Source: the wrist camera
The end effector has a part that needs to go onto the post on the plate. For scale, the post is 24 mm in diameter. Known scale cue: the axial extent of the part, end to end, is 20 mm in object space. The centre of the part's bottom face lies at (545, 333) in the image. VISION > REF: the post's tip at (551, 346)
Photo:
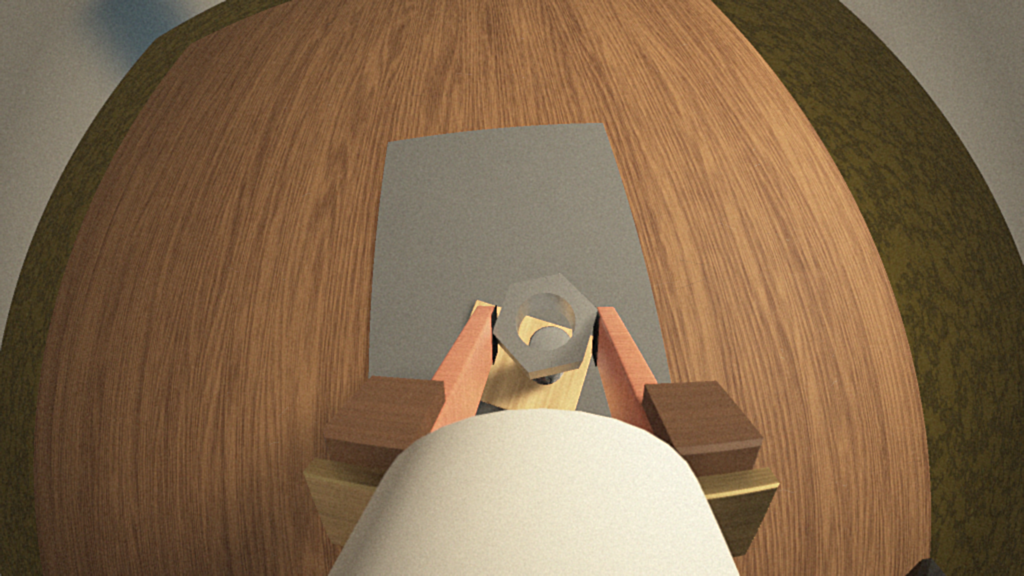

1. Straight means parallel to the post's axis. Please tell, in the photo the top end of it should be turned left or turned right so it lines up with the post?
right

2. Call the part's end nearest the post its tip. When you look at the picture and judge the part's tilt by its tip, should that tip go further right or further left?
The tip should go further left.

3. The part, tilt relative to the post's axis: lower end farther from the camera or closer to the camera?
farther

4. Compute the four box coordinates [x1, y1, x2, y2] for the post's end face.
[530, 326, 571, 367]

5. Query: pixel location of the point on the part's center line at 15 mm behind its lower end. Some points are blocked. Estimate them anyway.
(545, 324)

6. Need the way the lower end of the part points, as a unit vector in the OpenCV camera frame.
[0.08, 0.37, 0.93]

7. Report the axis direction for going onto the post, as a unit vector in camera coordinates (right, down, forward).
[0.03, 0.40, 0.92]

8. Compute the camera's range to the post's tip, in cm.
20.0 cm

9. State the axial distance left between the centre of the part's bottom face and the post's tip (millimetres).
23.0

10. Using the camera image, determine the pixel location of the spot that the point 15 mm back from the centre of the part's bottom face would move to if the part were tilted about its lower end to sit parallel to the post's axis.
(547, 323)

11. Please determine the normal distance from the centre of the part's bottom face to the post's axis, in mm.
4.2
